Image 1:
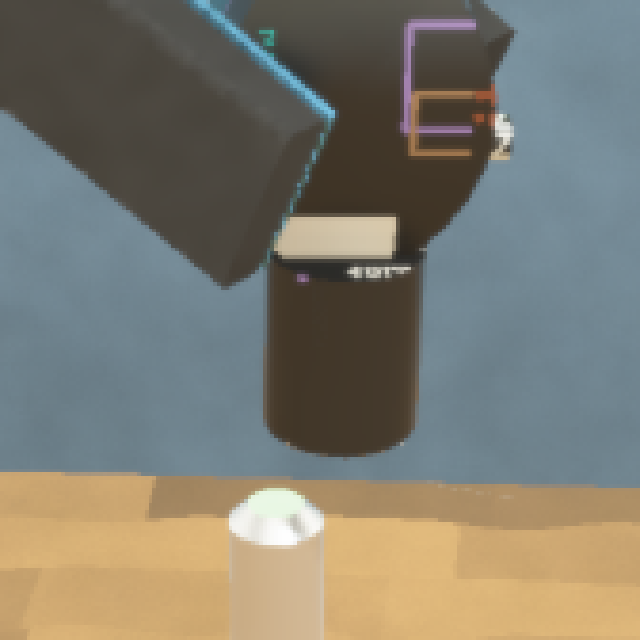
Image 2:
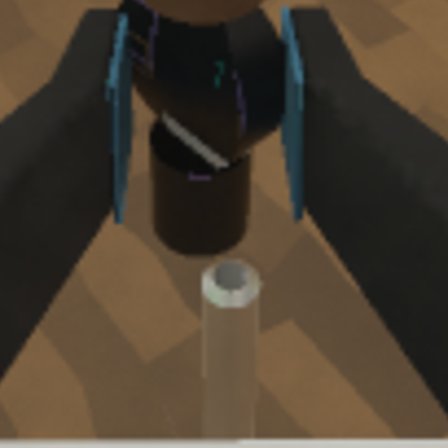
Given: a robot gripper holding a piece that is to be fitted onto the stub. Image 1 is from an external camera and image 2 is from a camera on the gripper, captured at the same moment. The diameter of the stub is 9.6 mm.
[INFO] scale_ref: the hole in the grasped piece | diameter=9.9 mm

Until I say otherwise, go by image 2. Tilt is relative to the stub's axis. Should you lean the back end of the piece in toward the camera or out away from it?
toward
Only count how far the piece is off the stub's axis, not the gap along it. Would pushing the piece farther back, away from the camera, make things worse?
Yes
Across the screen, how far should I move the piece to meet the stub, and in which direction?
4.8 mm to the right
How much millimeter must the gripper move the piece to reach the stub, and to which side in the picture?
4.8 mm to the right
